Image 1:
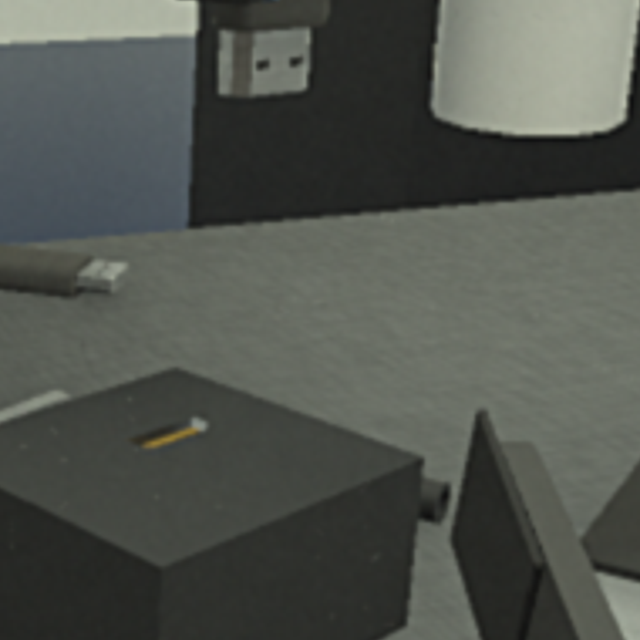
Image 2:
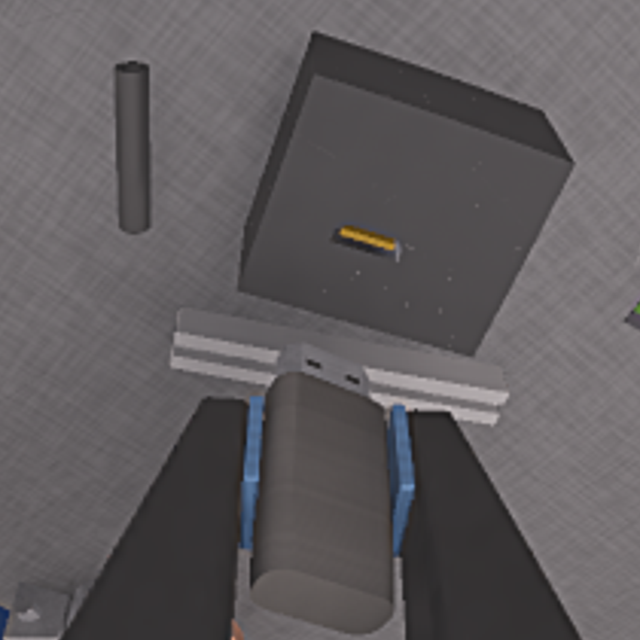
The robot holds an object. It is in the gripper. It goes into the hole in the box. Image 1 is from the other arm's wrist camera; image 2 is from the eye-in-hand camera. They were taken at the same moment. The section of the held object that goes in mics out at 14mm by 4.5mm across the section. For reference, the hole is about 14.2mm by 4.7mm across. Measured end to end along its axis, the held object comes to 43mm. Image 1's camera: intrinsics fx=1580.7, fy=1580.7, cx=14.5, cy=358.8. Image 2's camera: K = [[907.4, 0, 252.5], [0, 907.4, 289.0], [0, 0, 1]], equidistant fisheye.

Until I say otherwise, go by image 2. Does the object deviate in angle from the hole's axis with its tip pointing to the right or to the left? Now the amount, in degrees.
Right, 1 deg

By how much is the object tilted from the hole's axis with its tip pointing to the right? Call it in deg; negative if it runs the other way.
1

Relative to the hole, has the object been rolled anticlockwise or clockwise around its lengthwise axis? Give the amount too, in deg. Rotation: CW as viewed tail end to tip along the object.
Clockwise, 7 deg

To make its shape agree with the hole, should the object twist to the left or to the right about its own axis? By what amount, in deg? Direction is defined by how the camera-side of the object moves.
Left, 7 deg

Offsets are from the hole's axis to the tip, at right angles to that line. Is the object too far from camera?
No

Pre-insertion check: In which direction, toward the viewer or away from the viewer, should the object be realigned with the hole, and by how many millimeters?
Away from the viewer, 9 mm
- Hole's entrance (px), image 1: (171, 432)
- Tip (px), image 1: (267, 92)
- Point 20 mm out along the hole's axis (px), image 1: (176, 304)
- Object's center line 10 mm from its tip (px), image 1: (270, 19)
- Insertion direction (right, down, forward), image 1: [-0.01, 0.94, 0.34]
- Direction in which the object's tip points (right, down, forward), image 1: [0.00, 0.95, 0.31]
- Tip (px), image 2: (326, 364)
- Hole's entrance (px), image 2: (368, 241)
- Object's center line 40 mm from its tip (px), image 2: (323, 583)
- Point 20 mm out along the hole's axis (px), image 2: (374, 297)
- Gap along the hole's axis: 50 mm
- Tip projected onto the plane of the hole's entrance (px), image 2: (321, 204)
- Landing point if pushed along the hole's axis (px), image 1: (247, 423)
